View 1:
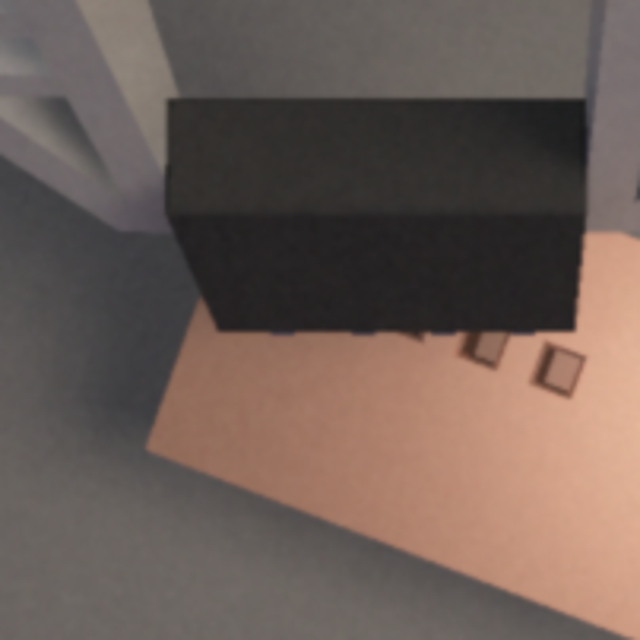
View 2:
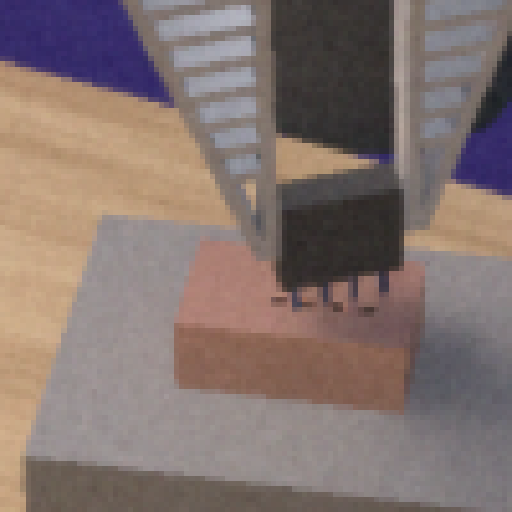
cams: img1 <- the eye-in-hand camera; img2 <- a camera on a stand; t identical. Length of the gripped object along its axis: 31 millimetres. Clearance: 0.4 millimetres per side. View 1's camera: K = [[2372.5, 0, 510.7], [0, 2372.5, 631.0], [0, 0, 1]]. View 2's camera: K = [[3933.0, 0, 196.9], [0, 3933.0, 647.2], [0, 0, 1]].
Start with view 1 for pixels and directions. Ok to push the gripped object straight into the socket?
Not yet. Swing the gripped object's back end 5° left and 14° down in the image, pivoting on its tip. Turn it 22° clockwise, as seen from its back end. Move the gripped object 3 mm right. Then guide it straight in.

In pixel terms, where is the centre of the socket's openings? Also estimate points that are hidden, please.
(446, 327)

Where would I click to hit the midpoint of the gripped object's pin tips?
(403, 323)

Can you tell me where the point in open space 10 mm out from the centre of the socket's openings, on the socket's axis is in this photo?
(426, 322)

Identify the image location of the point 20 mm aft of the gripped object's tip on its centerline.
(387, 223)

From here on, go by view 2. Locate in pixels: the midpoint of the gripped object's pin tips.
(339, 298)

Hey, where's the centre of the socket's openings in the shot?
(324, 304)

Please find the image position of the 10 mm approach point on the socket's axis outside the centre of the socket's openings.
(325, 258)

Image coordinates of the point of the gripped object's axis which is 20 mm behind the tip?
(337, 226)

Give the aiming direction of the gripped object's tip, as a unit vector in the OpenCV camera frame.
[0.05, 0.52, 0.85]

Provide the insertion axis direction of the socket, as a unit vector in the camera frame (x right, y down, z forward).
[0.00, 0.72, 0.69]

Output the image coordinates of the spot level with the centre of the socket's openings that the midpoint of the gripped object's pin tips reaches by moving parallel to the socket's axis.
(339, 303)

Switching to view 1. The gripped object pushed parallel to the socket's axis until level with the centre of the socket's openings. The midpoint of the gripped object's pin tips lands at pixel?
(406, 324)

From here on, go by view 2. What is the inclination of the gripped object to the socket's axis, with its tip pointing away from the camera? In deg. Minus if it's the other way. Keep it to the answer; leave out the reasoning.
15
